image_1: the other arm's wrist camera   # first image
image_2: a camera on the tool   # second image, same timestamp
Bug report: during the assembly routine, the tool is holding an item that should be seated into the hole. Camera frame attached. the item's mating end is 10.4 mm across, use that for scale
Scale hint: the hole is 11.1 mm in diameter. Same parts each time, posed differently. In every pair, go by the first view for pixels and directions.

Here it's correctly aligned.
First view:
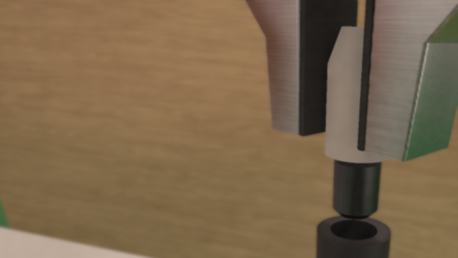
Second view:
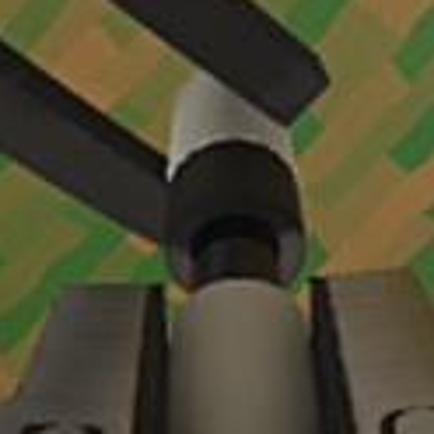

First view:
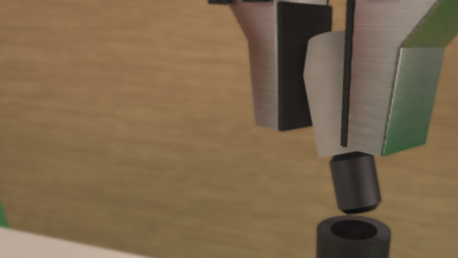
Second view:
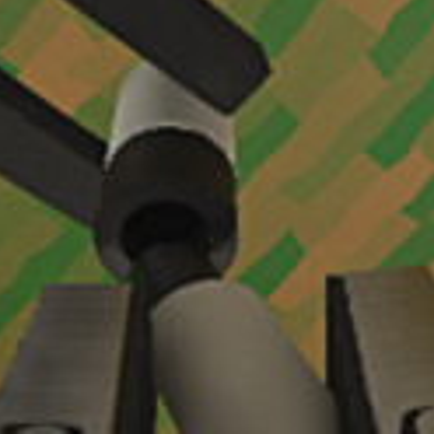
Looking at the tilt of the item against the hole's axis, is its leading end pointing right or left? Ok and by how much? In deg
right, 14°

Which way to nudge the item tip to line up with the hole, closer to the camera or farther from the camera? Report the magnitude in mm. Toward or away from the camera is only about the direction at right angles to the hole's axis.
closer, 1.8 mm

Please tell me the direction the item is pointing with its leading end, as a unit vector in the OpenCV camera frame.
[0.19, 0.97, 0.12]

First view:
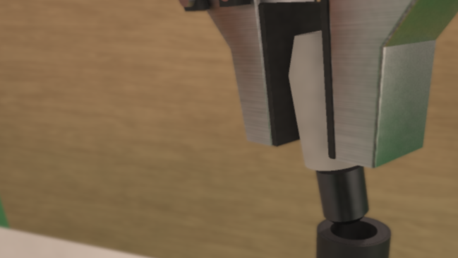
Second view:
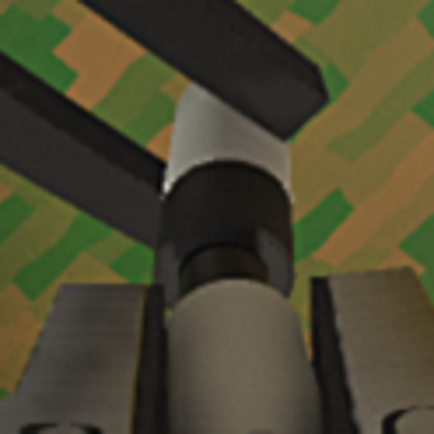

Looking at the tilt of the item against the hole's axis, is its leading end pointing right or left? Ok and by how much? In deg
right, 10°

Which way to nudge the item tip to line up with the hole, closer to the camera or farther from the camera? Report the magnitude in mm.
farther, 1.9 mm

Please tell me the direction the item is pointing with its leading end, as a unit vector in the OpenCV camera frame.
[0.16, 0.91, 0.38]
